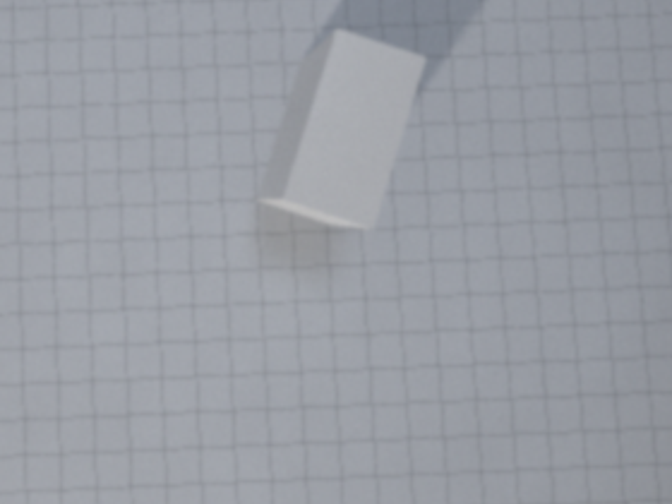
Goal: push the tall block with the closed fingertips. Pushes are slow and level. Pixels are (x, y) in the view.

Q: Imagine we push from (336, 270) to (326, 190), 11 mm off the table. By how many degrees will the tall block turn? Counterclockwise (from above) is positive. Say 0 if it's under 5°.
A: 0
